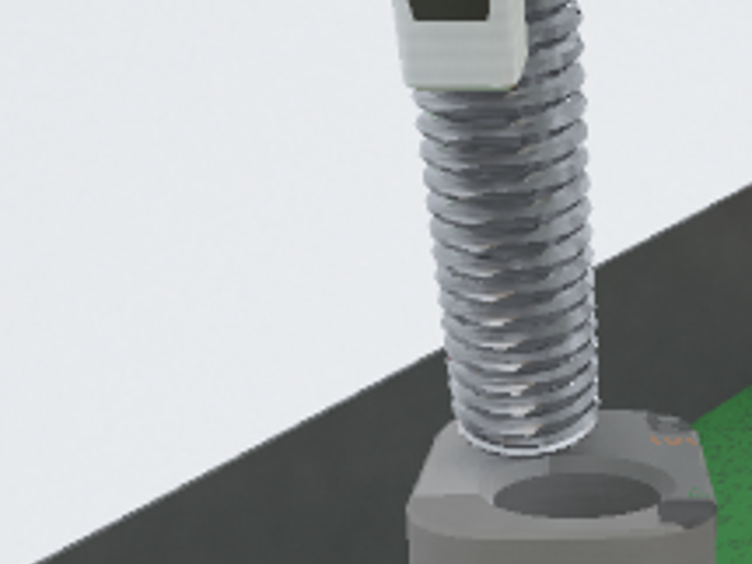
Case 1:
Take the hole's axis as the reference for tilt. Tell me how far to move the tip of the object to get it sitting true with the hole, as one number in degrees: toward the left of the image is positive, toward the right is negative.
2°
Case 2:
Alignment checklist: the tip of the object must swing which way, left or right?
left
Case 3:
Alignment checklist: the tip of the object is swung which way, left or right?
right
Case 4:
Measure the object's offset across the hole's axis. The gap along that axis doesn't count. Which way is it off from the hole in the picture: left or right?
Left
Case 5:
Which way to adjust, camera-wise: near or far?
Near.
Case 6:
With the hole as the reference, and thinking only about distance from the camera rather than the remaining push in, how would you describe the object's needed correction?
Closer to the camera
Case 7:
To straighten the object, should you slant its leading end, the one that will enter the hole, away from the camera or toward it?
toward
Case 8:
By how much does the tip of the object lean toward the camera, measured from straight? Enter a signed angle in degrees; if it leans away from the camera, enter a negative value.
-19°
